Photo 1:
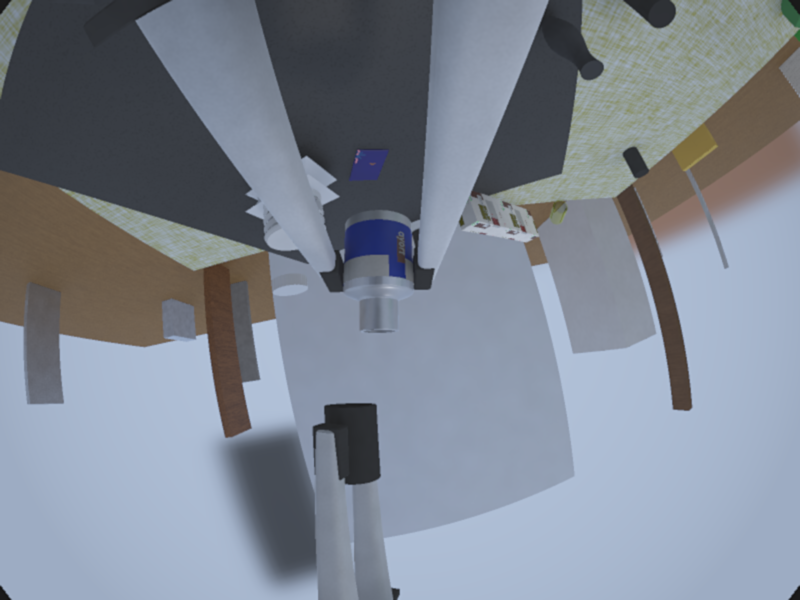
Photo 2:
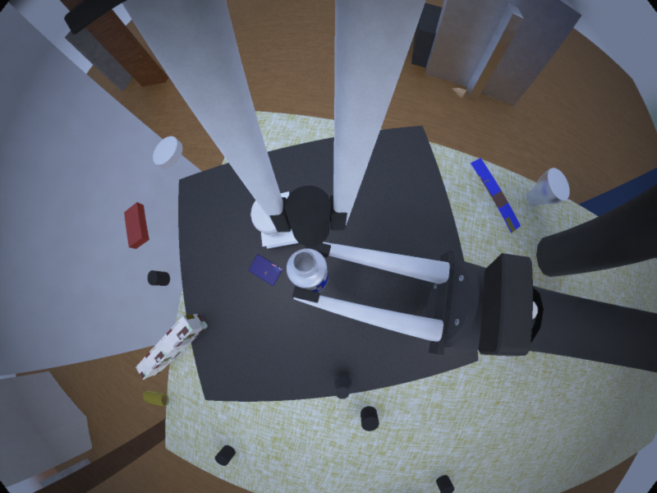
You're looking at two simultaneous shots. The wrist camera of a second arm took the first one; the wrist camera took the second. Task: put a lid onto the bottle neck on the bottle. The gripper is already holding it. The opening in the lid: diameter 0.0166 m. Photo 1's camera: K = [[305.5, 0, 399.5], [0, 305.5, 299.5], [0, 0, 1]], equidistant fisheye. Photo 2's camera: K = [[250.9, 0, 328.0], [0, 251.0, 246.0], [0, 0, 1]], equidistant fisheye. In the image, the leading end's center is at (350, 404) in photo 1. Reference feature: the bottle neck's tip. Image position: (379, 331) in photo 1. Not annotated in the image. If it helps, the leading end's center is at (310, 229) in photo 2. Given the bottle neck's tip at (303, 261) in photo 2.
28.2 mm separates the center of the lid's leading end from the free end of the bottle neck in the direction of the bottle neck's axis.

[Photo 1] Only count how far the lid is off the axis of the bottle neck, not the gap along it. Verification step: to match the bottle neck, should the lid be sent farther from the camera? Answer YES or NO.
YES
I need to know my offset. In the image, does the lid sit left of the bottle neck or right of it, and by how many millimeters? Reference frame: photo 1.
Left of it, 12 mm
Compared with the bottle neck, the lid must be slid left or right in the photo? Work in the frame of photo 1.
Right
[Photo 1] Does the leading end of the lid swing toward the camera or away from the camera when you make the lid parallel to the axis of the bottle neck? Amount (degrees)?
Toward, 4°
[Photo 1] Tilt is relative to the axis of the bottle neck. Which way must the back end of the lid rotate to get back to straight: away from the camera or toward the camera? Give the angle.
Away from the camera, 4°
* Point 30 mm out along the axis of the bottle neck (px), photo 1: (381, 407)
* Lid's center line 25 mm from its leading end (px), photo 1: (354, 468)
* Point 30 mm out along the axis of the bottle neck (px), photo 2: (296, 245)
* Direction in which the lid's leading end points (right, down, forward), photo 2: [-0.02, 0.30, 0.95]
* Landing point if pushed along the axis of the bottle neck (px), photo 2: (315, 246)
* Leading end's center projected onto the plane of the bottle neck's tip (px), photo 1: (348, 330)
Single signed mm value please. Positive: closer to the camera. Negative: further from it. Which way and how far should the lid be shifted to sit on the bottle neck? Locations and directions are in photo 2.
7
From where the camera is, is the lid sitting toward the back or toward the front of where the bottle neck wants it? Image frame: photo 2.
back
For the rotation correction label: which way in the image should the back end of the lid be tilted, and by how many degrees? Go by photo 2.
Left, 2°
